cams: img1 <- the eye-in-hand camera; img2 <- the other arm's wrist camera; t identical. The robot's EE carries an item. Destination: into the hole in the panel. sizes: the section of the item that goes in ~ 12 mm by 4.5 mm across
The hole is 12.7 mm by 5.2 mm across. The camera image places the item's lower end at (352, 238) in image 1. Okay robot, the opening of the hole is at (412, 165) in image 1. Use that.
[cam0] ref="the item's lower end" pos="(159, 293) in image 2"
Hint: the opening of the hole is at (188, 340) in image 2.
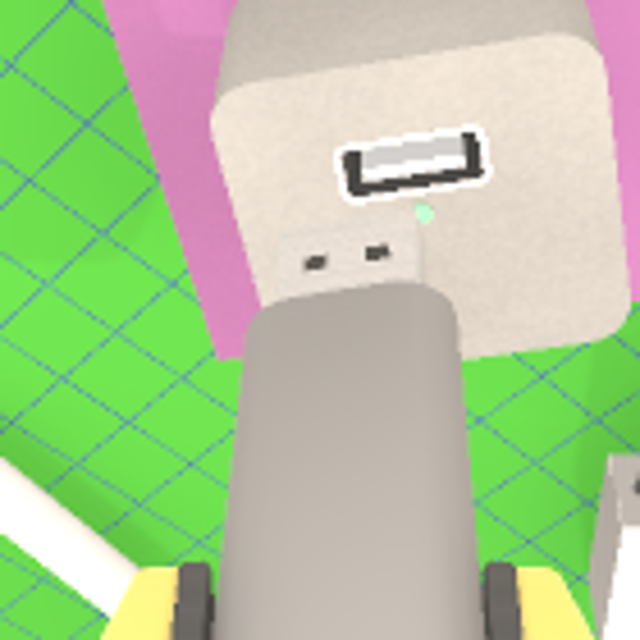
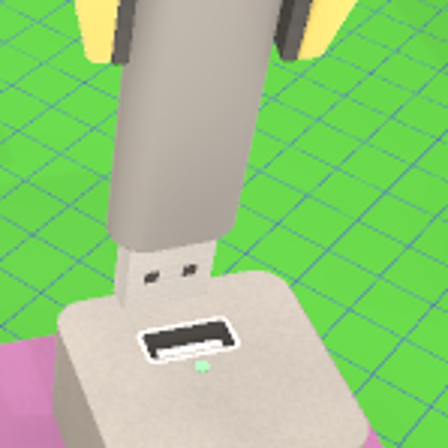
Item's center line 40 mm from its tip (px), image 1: (347, 624)
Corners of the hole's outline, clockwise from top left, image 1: (339, 152), (476, 130), (484, 177), (350, 198)
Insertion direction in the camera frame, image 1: [0.01, -0.54, 0.84]
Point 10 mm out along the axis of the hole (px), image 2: (198, 289)
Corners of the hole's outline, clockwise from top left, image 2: (140, 335), (223, 319), (236, 345), (152, 361)
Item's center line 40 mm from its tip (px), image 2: (201, 29)
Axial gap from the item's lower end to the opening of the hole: 10.3 mm
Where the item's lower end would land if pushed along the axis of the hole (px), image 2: (151, 345)
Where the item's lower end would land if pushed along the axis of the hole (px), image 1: (353, 171)
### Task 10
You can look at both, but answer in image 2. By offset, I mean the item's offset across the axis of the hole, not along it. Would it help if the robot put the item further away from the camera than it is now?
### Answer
Yes
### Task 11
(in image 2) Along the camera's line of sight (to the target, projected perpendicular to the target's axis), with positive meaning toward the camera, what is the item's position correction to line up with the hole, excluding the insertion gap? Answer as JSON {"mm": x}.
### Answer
{"mm": -2.2}
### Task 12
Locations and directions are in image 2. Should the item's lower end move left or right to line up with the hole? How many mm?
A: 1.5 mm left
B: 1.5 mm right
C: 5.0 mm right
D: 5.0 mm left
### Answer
C
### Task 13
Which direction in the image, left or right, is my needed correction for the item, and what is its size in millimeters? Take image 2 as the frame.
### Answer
Right, 5.0 mm
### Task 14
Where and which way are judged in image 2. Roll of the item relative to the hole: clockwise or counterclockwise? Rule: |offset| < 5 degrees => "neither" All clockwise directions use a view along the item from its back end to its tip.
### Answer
neither
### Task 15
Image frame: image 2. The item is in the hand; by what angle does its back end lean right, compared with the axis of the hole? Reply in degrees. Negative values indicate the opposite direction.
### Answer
0.0
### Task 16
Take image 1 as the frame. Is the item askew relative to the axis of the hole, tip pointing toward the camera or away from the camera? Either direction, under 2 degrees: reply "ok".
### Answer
ok
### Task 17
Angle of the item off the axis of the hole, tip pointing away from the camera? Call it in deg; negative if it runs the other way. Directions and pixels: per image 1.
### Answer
0.0
